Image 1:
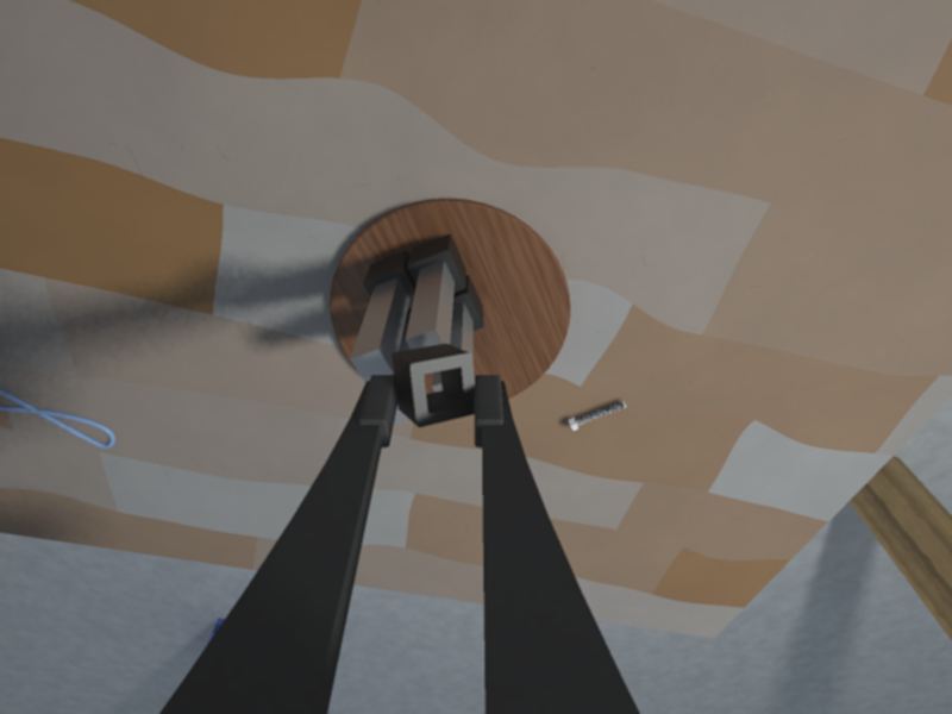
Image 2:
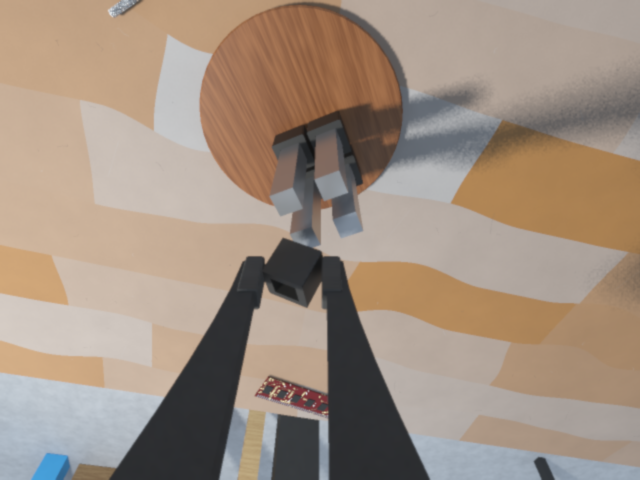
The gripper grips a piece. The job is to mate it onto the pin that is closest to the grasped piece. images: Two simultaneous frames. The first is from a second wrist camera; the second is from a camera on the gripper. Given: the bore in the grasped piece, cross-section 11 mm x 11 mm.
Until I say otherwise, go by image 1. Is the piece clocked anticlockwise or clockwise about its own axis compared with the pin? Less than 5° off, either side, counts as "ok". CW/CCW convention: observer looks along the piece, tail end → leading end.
Clockwise

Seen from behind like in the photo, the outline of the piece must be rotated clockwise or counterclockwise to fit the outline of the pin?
counterclockwise

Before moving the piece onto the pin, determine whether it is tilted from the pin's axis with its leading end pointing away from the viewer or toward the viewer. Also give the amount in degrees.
Away, 26°

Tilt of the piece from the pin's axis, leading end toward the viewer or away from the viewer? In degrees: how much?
Away, 26°

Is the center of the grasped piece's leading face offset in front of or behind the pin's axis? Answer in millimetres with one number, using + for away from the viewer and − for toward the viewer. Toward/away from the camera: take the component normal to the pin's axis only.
1.3

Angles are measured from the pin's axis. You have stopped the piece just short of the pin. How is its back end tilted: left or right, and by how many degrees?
Right, 21°

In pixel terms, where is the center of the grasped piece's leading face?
[423, 376]

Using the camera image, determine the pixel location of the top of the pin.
[427, 347]

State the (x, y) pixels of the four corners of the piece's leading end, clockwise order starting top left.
[390, 352], [448, 342], [453, 398], [398, 411]

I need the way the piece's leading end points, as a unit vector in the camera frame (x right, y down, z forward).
[-0.43, -0.18, 0.88]

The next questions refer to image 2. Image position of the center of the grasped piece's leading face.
[304, 256]

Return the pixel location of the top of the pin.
[305, 239]

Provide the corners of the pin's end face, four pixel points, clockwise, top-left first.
[289, 234], [311, 226], [320, 245], [299, 252]

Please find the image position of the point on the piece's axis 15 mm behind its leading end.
[287, 285]

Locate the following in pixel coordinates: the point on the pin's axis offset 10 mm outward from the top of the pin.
[304, 253]

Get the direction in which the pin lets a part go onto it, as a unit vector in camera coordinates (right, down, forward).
[0.00, -0.56, 0.83]

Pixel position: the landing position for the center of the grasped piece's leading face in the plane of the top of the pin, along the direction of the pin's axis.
[305, 237]

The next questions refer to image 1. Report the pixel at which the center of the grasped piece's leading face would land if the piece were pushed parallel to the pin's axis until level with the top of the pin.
[426, 350]
